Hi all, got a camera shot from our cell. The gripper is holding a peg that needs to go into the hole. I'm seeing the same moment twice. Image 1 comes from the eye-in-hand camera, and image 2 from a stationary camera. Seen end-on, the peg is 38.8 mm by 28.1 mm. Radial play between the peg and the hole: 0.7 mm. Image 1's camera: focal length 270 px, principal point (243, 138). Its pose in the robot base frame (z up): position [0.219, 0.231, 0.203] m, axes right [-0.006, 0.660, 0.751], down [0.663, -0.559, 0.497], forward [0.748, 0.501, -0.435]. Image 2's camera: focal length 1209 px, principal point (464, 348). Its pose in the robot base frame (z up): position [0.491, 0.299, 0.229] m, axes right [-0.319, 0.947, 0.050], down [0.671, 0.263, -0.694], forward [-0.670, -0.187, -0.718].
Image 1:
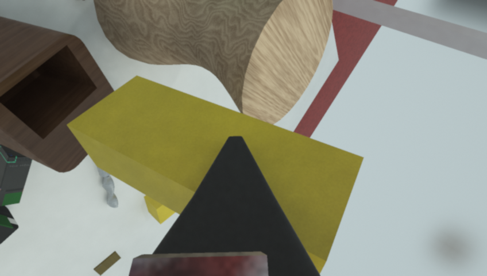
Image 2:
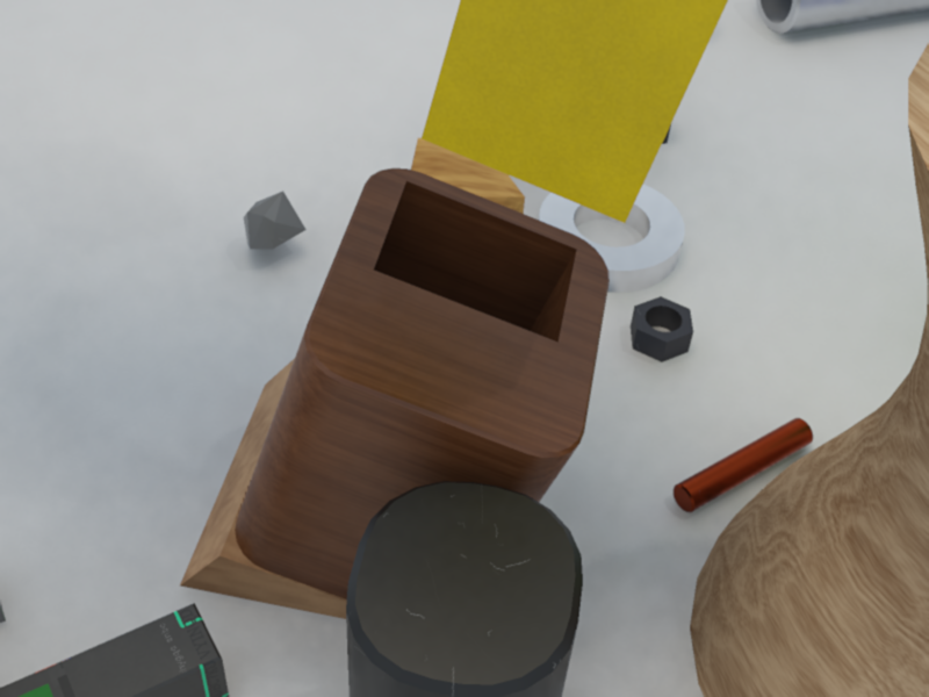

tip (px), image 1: (117, 120)
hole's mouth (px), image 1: (54, 92)
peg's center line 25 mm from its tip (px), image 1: (155, 138)
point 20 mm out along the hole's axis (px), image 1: (83, 103)
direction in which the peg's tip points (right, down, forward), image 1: [-0.86, -0.34, 0.37]
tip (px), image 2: (543, 139)
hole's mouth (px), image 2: (480, 259)
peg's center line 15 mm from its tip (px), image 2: (568, 71)
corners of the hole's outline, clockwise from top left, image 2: (406, 180), (576, 249), (558, 342), (373, 270)
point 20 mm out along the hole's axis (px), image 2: (513, 190)
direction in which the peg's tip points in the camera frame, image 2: [-0.25, 0.66, 0.70]
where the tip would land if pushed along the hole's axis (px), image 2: (475, 276)
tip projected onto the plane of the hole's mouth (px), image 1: (61, 100)
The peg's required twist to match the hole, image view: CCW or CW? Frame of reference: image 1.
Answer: CCW
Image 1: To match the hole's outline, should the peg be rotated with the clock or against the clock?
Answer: against
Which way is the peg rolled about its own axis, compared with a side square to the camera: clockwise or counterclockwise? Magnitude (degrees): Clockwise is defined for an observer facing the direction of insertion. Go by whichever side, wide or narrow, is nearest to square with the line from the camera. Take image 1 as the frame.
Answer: 30° clockwise
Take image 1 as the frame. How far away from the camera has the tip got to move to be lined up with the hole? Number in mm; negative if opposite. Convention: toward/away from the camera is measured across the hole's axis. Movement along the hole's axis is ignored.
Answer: -5.1
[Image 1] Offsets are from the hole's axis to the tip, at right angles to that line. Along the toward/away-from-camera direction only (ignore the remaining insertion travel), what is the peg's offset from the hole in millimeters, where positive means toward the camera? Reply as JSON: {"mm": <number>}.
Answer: {"mm": -5.1}
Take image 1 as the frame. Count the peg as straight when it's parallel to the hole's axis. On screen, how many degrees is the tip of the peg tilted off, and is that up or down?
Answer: 4°, up
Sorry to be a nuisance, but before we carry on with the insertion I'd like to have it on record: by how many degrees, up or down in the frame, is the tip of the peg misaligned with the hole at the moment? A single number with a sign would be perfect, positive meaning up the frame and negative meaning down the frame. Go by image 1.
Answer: +4°
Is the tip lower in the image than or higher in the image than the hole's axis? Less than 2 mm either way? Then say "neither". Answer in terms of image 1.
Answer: lower
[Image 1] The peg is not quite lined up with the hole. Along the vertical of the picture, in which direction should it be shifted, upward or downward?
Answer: Upward
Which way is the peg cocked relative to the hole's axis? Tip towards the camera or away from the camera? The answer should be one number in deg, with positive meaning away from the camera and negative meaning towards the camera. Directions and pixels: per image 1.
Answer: 4
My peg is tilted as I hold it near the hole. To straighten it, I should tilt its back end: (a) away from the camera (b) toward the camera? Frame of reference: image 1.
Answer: a
